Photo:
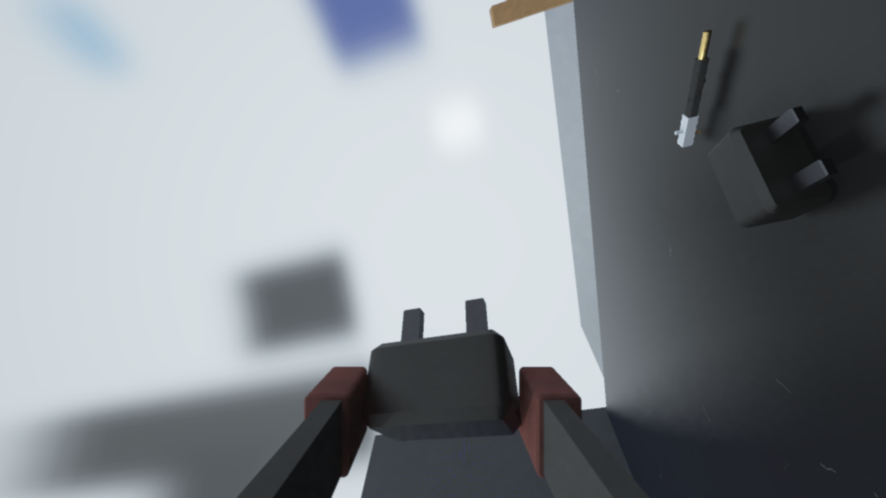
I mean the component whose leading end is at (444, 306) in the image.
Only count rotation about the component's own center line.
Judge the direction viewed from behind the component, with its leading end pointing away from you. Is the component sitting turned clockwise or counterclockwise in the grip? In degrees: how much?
Counterclockwise, 18 degrees

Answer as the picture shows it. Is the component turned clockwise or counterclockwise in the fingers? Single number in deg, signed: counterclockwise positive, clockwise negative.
+18

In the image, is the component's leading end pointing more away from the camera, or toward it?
Away
